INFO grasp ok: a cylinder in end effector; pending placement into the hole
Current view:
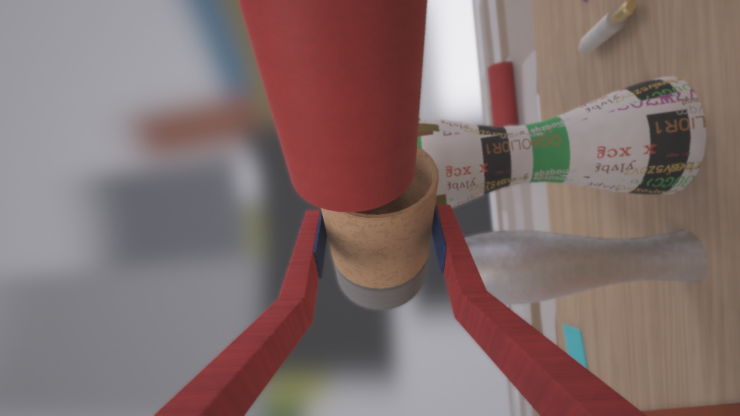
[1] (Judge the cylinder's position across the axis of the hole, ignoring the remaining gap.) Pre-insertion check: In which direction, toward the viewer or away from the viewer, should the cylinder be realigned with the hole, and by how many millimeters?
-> Away from the viewer, 10.1 mm

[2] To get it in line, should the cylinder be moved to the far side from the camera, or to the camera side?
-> To the far side from the camera, 10.1 mm.

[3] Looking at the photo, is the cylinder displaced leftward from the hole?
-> Yes

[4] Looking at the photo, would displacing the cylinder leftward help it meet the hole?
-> No

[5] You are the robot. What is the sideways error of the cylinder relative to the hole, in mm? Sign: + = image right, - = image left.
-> -5.4 mm
